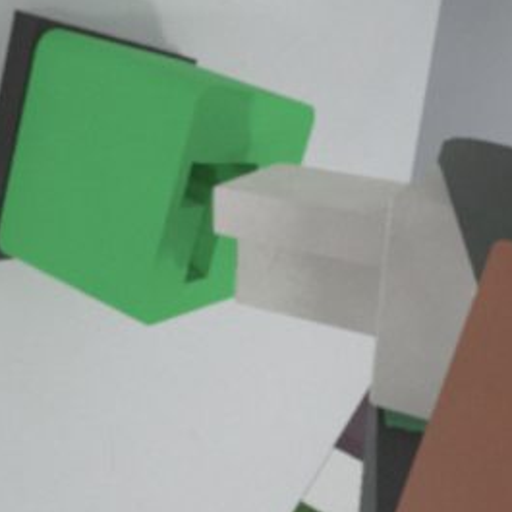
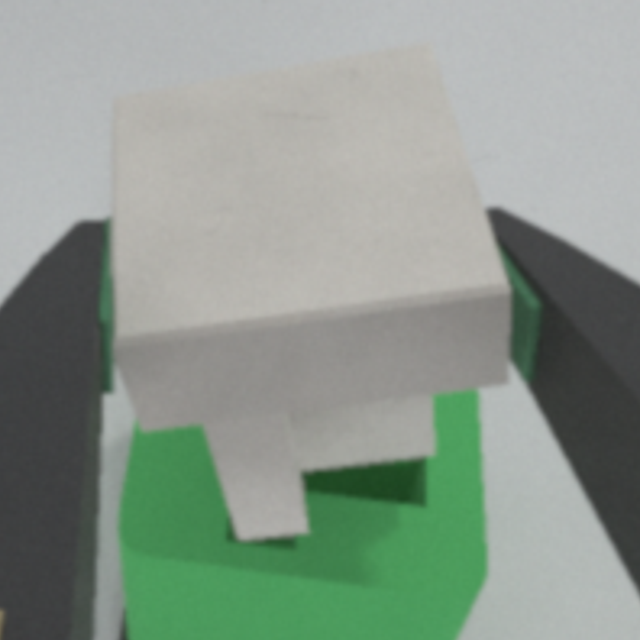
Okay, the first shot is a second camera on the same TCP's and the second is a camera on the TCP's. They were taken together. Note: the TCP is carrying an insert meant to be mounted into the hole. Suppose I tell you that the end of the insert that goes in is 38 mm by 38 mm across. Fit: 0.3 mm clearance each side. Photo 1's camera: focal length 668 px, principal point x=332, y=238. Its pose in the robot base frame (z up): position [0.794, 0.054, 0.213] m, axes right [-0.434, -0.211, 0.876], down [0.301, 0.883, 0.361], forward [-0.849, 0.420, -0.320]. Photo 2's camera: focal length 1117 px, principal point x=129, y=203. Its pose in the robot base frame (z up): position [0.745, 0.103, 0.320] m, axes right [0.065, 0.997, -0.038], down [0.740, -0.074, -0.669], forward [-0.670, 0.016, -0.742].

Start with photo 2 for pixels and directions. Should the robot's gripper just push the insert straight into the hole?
Not yet. Swing the insert's back end 11° to the right, pivoting on its tip. Twist it 10° clockwise, as seen from its back end. Shift the insert 1.0 mm to the right and 2.6 mm further from the camera. Then slide it straight in.
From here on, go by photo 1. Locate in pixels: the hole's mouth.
x=211, y=223
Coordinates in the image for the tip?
x=244, y=235
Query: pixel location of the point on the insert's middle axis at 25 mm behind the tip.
x=322, y=251
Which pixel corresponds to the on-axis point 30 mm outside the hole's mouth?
x=295, y=259
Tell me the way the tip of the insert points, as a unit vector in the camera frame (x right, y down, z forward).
[-0.92, -0.18, 0.34]
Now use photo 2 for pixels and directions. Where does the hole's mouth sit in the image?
x=330, y=465
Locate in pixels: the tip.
x=329, y=442
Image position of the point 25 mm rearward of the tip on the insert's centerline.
x=316, y=366
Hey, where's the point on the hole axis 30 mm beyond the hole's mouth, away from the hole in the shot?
x=345, y=385
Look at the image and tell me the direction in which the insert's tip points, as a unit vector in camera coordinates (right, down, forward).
[0.22, 0.69, 0.69]
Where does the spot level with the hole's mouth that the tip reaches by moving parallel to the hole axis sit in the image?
x=323, y=475
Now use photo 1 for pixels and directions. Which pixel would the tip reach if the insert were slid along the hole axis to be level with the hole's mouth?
x=208, y=219
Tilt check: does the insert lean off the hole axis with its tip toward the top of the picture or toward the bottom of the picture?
down
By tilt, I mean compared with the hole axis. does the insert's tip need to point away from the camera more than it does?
no
